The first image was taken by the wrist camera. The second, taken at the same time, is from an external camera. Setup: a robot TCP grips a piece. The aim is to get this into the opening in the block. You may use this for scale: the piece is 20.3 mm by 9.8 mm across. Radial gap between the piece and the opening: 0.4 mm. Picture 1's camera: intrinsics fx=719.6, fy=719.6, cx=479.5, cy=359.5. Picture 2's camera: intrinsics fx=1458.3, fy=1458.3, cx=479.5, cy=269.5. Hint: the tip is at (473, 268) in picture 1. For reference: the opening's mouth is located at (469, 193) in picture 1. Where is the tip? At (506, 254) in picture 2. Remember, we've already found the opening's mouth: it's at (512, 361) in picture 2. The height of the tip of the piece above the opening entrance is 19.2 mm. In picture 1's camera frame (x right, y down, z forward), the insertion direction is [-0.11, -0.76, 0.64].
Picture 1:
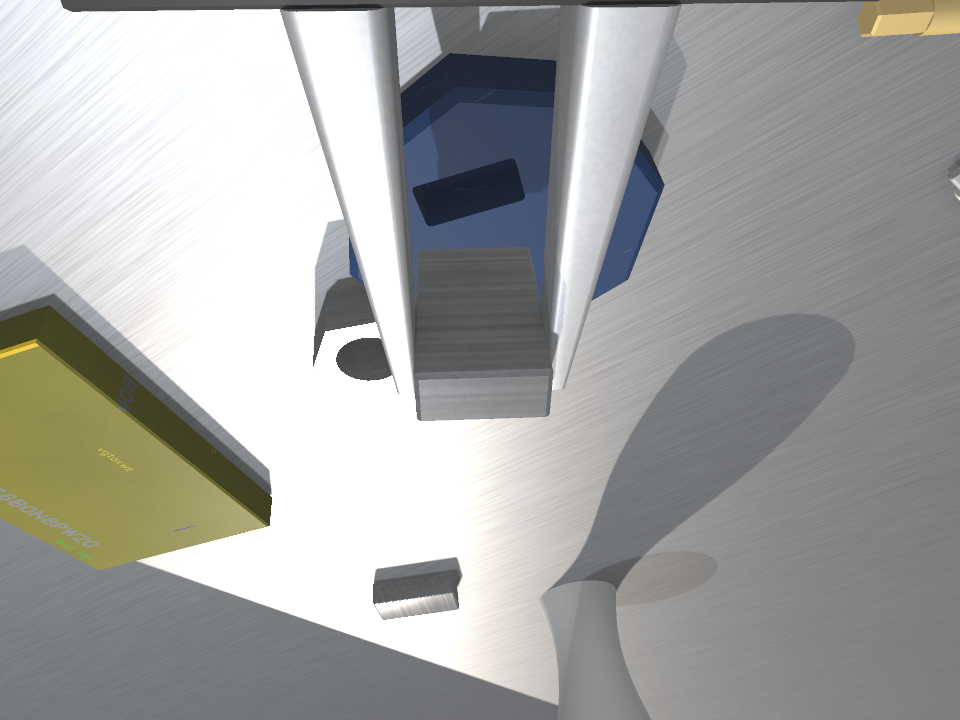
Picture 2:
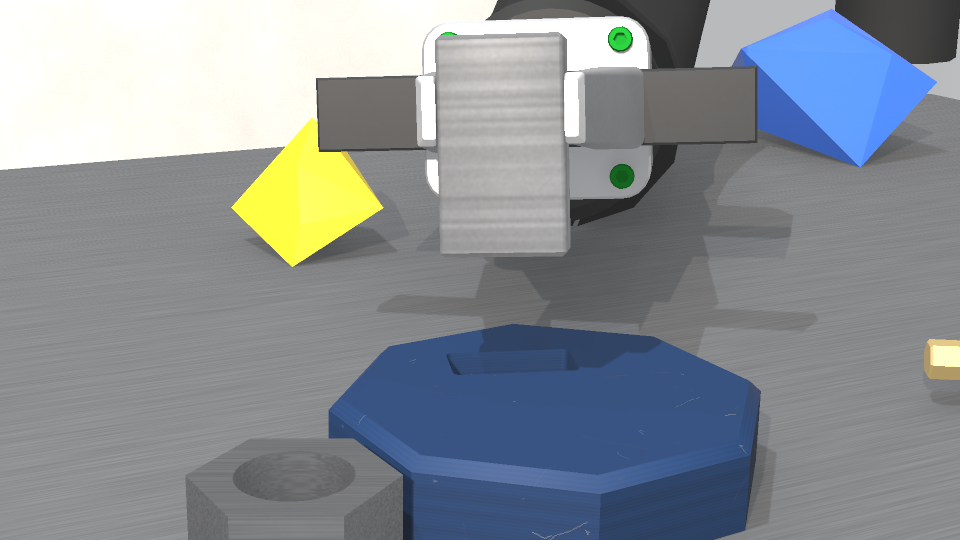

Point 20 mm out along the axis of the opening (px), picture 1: (480, 261)
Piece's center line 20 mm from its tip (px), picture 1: (479, 336)
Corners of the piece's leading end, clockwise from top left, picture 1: (421, 250), (525, 248), (523, 286), (424, 288)
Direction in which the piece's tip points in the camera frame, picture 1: [-0.05, -0.64, 0.76]
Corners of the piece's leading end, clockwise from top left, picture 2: (445, 257), (452, 252), (566, 251), (562, 256)
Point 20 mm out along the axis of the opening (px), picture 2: (514, 245)
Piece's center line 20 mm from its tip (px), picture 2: (503, 130)
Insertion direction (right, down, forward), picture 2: [-0.01, 0.96, 0.28]
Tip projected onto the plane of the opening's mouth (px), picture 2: (504, 366)
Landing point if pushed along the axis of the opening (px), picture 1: (464, 203)
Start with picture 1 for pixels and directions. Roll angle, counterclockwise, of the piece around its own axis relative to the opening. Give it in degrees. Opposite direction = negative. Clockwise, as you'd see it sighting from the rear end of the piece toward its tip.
-16
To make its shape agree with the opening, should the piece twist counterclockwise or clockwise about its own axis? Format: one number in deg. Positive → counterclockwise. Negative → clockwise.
+16
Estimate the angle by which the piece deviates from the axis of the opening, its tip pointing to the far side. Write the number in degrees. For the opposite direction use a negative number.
+10
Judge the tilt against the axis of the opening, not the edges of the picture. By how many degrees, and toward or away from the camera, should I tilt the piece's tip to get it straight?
10 degrees, toward the camera.
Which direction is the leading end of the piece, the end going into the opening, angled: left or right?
right
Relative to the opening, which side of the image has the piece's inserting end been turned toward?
Right
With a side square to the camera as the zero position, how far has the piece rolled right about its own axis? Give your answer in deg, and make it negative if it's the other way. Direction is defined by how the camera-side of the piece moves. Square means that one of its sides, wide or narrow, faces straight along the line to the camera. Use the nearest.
+3
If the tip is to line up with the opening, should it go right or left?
Right
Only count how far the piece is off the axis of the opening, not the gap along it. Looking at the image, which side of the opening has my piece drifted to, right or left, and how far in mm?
Left, 1.4 mm
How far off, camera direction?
2.3 mm too far from the camera.
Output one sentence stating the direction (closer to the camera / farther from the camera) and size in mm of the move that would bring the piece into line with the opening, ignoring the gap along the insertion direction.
Move it 2.3 mm closer to the camera.
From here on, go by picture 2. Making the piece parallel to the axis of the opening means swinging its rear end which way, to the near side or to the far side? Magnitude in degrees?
10° to the near side
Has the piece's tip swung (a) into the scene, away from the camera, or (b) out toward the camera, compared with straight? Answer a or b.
b
